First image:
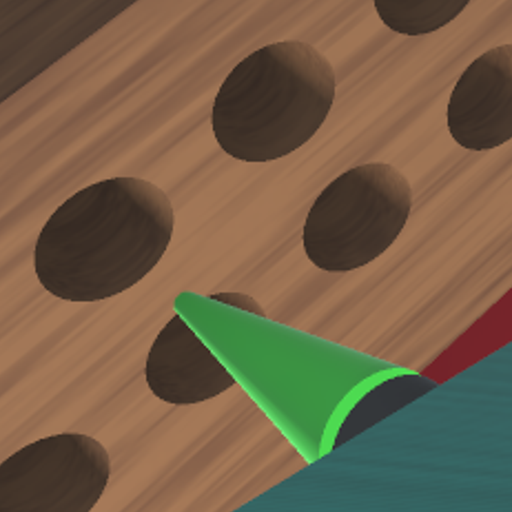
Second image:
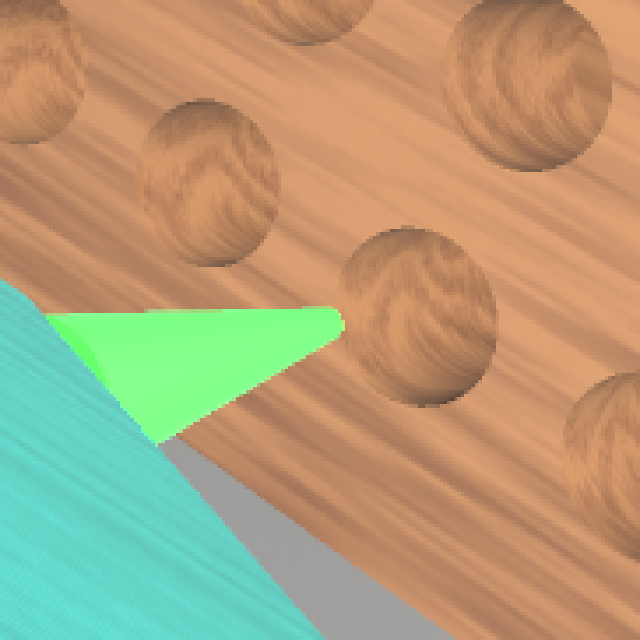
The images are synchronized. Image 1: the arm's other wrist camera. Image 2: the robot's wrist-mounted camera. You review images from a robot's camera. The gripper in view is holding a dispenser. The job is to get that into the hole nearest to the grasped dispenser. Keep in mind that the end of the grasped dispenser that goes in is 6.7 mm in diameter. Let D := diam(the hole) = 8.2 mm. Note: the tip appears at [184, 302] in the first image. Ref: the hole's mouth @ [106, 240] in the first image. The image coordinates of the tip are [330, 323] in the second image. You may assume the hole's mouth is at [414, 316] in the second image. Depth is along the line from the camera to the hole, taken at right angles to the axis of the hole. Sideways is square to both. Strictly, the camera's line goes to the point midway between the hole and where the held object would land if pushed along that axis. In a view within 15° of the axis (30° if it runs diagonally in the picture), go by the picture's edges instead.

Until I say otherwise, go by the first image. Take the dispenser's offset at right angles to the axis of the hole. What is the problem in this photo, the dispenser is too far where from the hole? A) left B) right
B
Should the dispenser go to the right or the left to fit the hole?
It should go to the left.
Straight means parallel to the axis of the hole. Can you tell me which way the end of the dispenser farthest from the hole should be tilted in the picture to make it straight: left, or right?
Left
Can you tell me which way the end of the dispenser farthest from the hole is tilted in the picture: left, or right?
Right
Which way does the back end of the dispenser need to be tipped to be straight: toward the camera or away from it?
The back end needs to be tipped away from the camera.
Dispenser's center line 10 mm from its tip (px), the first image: [284, 369]
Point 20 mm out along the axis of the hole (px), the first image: [285, 430]
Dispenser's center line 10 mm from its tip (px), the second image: [185, 364]
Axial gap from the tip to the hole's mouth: 7.9 mm
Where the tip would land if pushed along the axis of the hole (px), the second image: [403, 302]
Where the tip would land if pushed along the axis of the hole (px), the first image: [119, 234]
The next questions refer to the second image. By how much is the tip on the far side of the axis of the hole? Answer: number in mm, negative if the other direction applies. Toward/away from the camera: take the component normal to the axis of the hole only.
0.3
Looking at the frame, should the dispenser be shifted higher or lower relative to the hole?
Lower
